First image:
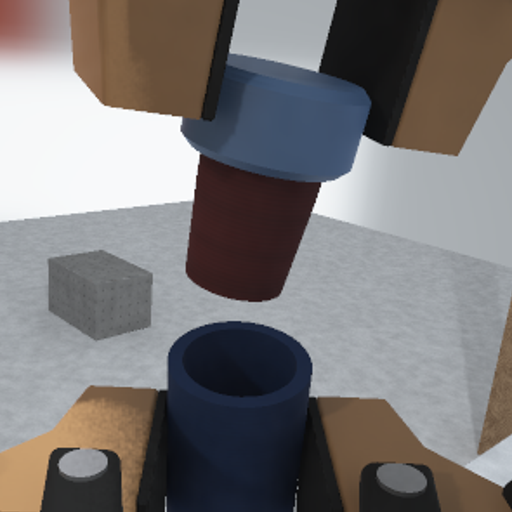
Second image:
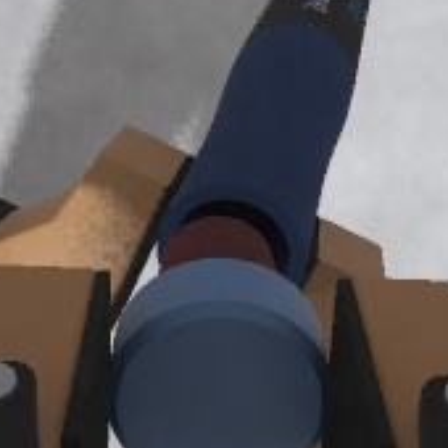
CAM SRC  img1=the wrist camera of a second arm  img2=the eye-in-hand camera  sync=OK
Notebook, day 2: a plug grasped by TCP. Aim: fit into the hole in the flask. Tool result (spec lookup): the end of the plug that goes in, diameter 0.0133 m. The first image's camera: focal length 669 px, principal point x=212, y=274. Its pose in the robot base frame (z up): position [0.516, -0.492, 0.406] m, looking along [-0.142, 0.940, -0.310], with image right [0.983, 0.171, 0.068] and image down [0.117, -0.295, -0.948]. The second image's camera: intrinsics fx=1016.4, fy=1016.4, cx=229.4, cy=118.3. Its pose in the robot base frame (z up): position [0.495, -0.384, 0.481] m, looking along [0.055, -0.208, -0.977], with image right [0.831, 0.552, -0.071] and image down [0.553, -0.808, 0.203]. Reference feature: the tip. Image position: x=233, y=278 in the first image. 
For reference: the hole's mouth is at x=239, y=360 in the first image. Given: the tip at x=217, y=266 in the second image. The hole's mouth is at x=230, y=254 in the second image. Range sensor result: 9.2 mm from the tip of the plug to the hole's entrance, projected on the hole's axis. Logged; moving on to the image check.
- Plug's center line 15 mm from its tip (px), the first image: x=264, y=153
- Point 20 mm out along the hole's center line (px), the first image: x=250, y=203
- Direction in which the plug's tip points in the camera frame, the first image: [-0.21, 0.90, 0.39]
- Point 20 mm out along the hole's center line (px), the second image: x=194, y=354
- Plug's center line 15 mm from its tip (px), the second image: x=218, y=347
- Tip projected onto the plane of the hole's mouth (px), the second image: x=232, y=226
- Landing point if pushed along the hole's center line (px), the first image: x=230, y=344
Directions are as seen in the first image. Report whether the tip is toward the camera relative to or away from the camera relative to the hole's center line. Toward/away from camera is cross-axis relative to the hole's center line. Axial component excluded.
Away
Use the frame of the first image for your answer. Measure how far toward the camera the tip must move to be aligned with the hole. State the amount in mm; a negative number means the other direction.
3.2
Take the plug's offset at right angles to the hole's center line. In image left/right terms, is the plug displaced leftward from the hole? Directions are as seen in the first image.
Yes
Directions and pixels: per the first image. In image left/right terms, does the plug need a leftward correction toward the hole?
No
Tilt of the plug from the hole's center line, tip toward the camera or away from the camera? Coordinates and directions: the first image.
Toward
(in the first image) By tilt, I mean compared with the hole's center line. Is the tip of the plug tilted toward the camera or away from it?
toward
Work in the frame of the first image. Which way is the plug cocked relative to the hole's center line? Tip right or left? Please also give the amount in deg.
Left, 10 degrees
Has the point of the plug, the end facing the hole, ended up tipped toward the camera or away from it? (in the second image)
Away from it
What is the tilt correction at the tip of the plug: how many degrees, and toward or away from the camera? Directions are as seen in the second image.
4° toward the camera
